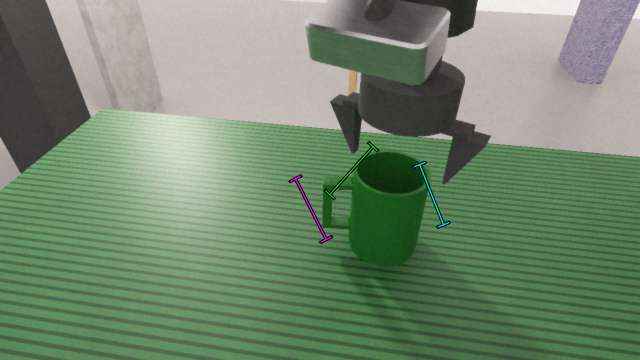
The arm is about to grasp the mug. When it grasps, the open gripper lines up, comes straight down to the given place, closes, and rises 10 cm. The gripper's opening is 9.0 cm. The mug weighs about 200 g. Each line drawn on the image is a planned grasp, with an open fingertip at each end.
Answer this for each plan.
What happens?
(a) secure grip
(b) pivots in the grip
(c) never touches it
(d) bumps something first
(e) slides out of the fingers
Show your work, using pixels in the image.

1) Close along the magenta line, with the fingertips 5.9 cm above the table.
Open fingertips: (295, 178) and (326, 239)
Way in: clear.
Between the pads: nothing. They close 1.1 cm to the side of it.
Answer: c
